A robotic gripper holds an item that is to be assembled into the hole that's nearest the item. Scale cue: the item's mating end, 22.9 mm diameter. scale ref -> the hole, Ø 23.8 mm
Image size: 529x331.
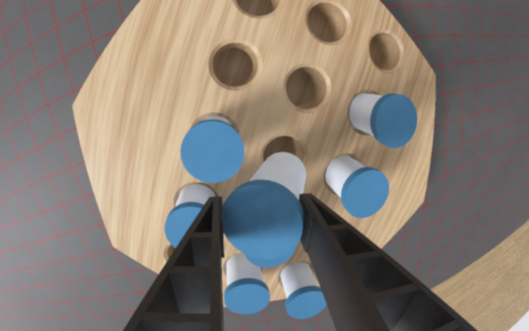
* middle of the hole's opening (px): (284, 157)
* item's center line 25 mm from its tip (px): (275, 191)
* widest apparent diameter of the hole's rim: 42 px
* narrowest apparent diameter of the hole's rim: 39 px
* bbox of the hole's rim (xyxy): [263, 136, 304, 176]
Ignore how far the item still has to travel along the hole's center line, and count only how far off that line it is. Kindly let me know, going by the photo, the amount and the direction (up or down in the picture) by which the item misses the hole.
Down, 3.9 mm
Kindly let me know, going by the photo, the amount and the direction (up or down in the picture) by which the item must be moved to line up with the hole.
Up, 3.9 mm
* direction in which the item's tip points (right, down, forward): [0.27, -0.32, 0.91]
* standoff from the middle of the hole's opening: 15.8 mm
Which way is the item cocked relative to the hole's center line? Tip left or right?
right
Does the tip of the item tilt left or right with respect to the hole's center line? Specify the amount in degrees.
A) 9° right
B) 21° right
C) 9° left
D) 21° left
B
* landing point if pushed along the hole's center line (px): (277, 163)
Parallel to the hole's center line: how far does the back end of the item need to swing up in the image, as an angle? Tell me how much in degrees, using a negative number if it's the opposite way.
-1
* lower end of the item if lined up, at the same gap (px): (291, 166)
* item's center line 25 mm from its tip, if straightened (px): (296, 193)
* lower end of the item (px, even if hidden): (283, 173)
